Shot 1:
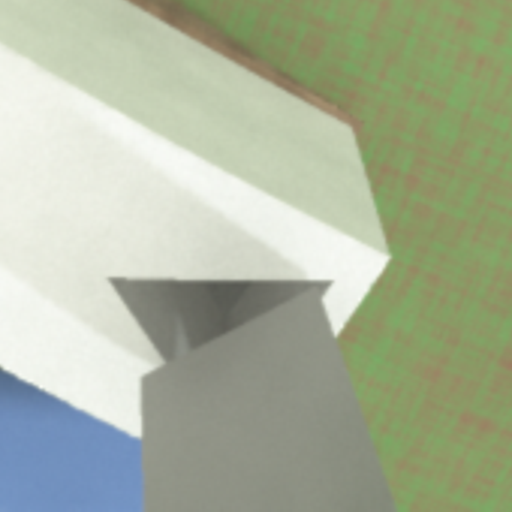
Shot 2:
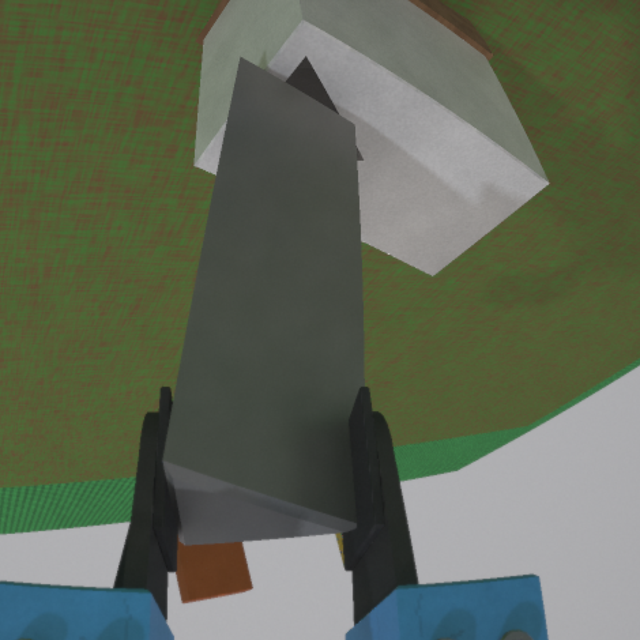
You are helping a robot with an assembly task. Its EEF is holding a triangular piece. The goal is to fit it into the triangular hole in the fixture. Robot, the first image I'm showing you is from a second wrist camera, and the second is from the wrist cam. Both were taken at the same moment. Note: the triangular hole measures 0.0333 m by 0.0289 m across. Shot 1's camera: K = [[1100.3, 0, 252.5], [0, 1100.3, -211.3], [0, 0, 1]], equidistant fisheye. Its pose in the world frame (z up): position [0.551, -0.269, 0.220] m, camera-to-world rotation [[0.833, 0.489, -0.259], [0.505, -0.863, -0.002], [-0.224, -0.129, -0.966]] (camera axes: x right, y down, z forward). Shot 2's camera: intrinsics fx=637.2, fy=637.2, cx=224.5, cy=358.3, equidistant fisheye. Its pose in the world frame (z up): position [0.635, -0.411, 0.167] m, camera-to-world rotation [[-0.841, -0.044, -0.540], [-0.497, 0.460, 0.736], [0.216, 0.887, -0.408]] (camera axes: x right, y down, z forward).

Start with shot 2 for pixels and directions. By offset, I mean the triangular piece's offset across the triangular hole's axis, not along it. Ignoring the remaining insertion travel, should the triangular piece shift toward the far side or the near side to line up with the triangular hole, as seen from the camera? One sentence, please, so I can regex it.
It should shift toward the far side.
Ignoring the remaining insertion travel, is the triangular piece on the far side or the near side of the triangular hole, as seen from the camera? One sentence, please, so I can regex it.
It is on the near side.
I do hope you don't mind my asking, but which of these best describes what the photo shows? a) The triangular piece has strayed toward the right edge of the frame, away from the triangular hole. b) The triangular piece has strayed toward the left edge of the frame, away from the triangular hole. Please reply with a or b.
b
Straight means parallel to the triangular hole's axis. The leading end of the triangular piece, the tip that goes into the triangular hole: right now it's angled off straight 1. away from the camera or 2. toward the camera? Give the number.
1
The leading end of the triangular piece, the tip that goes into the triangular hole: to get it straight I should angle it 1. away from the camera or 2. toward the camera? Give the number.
2
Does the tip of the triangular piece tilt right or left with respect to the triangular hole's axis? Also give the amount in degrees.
right, 5°
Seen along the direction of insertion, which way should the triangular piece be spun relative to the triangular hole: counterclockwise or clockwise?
It should be spun clockwise.
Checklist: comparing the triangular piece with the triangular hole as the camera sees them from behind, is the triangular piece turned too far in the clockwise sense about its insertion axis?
No
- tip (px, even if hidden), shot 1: (255,368)
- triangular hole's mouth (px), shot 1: (220,336)
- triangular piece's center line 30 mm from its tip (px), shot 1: (281,489)
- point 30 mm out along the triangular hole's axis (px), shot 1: (214,447)
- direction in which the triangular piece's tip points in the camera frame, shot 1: [-0.10, -0.04, 0.99]
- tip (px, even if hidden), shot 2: (278,113)
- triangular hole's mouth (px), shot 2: (299,126)
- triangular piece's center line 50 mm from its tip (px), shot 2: (261,279)
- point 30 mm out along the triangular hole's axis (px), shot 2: (309,217)
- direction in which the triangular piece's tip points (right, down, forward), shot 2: [0.11, -0.82, 0.56]
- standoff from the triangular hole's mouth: 2 mm
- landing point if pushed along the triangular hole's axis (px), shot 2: (277,109)
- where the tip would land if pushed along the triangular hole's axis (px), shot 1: (255,363)
